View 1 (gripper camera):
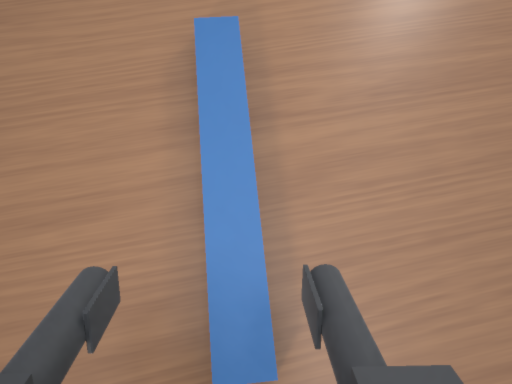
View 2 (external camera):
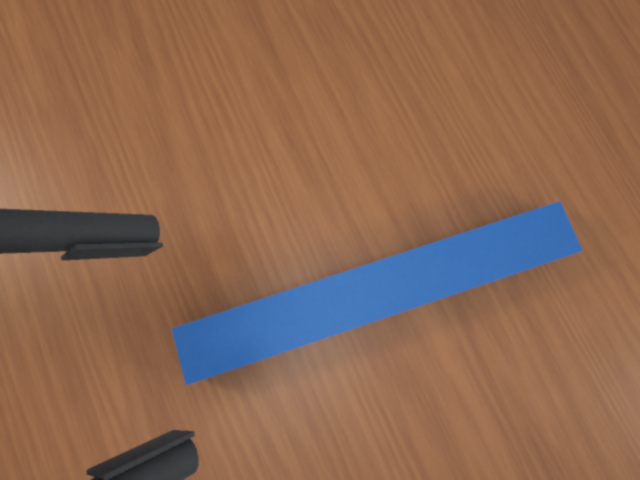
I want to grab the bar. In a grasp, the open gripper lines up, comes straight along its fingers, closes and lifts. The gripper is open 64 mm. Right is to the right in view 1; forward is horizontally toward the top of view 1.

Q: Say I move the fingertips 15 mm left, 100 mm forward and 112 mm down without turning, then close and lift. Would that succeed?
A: No

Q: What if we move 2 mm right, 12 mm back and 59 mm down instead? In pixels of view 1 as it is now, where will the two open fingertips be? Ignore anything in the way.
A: [155, 332] and [290, 329]

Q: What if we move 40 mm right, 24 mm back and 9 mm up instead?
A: [232, 359] and [437, 355]

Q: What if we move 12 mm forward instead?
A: [125, 249] and [301, 248]

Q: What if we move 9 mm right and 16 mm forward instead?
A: [151, 238] and [325, 237]

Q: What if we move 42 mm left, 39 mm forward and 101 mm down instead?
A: [104, 249] and [208, 248]

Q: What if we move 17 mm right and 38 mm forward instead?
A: [176, 184] and [340, 184]

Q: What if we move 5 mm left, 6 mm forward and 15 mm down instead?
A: [118, 274] and [282, 272]
